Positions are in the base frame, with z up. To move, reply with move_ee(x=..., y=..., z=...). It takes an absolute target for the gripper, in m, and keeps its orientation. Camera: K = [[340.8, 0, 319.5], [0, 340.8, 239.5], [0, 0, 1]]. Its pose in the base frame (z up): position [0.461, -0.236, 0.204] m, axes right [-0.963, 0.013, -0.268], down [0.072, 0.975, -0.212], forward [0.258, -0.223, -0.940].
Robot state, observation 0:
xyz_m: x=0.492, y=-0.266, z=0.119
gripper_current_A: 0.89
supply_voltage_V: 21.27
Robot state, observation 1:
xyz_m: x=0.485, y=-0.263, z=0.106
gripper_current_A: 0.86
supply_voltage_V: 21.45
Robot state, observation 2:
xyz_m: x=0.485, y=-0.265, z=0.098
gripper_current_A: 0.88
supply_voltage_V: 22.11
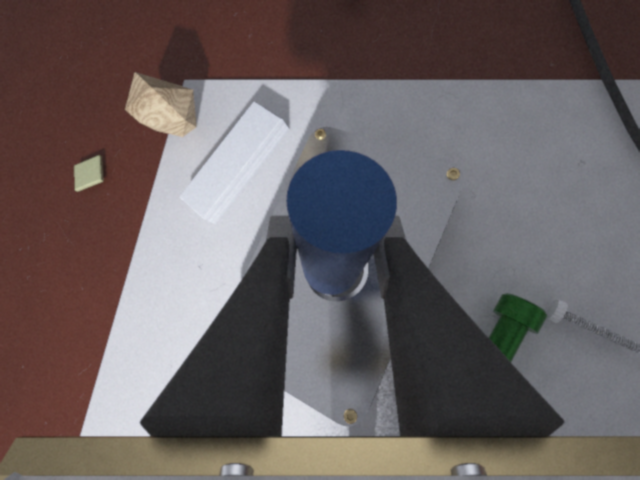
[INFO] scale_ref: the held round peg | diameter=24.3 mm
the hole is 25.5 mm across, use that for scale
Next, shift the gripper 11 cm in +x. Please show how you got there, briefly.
Now at x=0.485, y=-0.265, z=0.098
Move by x=0.110, y=0.000, z=0.000
x: 0.485 + 0.110 = 0.595
y: -0.265 + 0.000 = -0.265
z: 0.098 + 0.000 = 0.098
Final answer: move_ee(x=0.595, y=-0.265, z=0.098)
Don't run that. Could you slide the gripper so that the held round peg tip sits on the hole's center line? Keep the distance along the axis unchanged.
move_ee(x=0.485, y=-0.265, z=0.098)
